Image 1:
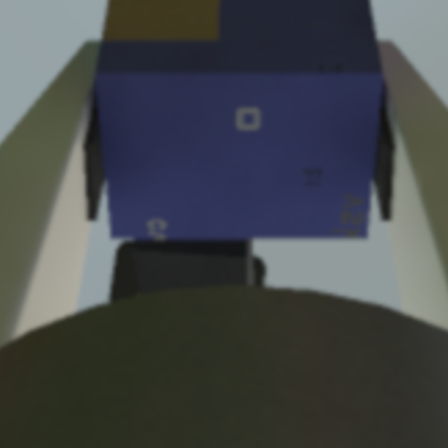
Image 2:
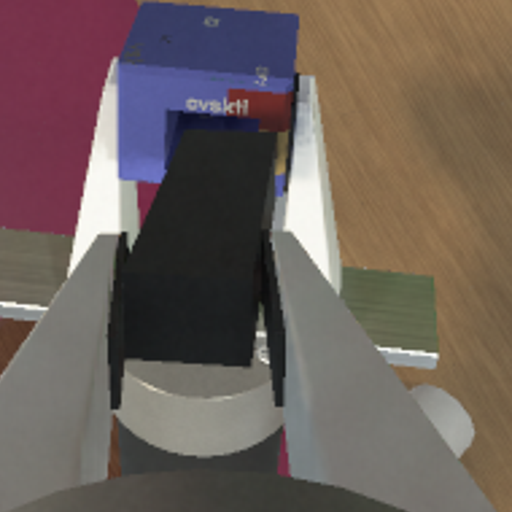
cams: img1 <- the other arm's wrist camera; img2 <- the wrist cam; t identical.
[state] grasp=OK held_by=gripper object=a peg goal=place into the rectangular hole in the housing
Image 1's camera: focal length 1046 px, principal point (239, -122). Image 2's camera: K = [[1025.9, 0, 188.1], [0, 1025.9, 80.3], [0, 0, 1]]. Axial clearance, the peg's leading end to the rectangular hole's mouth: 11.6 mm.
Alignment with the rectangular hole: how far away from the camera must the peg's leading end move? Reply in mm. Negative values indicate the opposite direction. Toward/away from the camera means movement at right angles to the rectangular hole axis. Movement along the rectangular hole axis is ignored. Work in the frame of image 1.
-4.0
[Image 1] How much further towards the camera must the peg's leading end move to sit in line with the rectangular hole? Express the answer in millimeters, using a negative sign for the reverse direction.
4.0
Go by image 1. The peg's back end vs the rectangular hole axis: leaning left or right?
right
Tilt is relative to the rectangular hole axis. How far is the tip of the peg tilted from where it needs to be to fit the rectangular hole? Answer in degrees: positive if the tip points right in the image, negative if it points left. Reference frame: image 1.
-2°
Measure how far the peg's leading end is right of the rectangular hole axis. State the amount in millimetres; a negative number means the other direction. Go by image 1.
-4.6
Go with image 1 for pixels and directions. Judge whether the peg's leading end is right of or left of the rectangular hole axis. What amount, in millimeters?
4.6 mm left
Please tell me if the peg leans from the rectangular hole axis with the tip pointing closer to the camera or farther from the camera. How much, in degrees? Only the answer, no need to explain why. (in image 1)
13° closer
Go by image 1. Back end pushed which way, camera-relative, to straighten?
Toward the camera.
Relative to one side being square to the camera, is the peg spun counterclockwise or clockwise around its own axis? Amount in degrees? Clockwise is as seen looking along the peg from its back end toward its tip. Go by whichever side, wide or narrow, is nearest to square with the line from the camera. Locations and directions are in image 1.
11° counterclockwise
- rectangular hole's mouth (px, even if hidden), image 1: (224, 178)
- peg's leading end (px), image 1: (193, 214)
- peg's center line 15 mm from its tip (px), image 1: (198, 259)
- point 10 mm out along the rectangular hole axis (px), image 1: (225, 227)
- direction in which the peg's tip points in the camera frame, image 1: [-0.02, -0.71, -0.70]
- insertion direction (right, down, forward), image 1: [0.00, -0.85, -0.52]
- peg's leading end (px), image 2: (230, 163)
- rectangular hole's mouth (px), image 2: (210, 144)
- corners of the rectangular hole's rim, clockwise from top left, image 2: (165, 109), (259, 118), (254, 178), (164, 169)
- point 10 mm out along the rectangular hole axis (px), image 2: (204, 173)
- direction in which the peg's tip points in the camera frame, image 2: [0.14, -0.27, 0.95]
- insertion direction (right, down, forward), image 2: [0.13, -0.48, 0.87]
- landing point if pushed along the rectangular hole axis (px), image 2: (236, 130)
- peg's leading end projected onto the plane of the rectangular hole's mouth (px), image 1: (191, 158)
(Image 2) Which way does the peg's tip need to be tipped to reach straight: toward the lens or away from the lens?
Toward the lens, by 13°.
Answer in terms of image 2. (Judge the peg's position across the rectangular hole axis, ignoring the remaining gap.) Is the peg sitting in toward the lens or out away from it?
in
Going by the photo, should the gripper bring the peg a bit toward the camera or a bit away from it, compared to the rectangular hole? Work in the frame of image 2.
A bit away from the camera, 4.3 mm.
